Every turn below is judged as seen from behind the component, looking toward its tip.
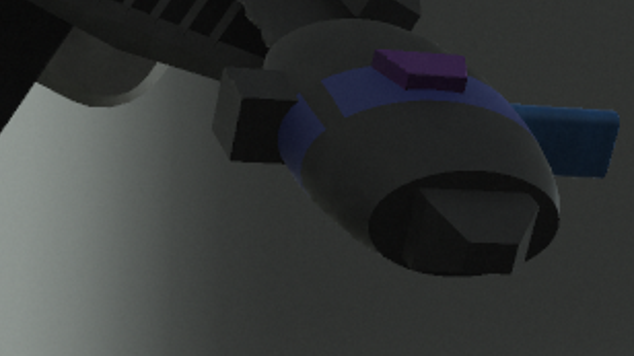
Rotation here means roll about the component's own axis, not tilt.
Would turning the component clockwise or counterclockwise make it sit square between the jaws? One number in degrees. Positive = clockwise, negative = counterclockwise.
-25
